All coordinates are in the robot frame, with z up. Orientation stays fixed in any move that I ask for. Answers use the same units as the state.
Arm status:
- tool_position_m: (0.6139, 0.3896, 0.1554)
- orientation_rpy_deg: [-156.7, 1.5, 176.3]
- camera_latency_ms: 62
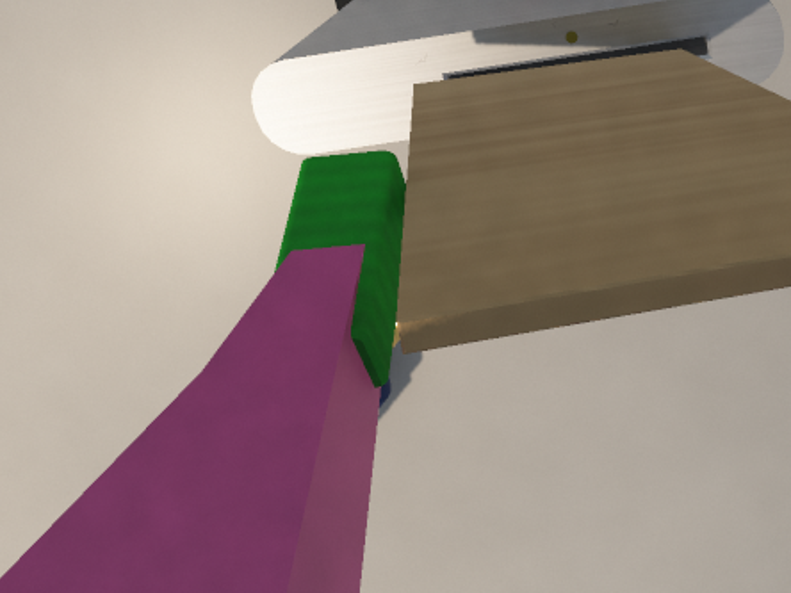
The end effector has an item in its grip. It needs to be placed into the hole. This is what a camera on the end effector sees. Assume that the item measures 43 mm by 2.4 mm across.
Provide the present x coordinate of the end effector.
0.6139
